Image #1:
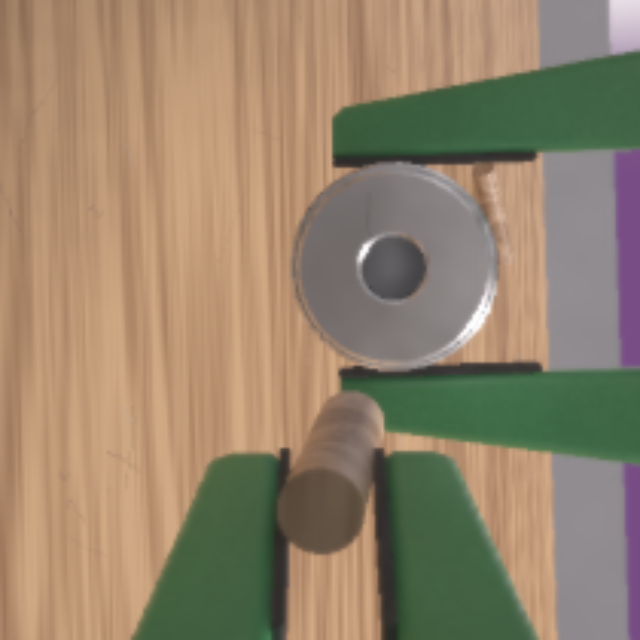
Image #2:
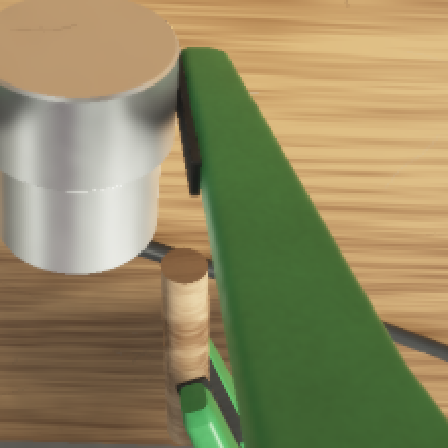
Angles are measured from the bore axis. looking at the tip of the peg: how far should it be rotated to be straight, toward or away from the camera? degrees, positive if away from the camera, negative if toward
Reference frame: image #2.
+2°

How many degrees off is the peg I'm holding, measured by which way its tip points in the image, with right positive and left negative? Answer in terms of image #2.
-4°

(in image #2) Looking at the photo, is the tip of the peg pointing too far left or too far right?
It's pointing too far left.

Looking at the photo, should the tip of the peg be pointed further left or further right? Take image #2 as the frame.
It should be pointed further right.

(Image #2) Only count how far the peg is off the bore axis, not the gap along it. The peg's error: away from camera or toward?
Away from the camera.

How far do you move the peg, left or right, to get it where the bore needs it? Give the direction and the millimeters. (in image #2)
13.1 mm left

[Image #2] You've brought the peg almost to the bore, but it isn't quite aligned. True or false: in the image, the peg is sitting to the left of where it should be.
False

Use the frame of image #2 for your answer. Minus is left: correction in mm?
-13.1 mm
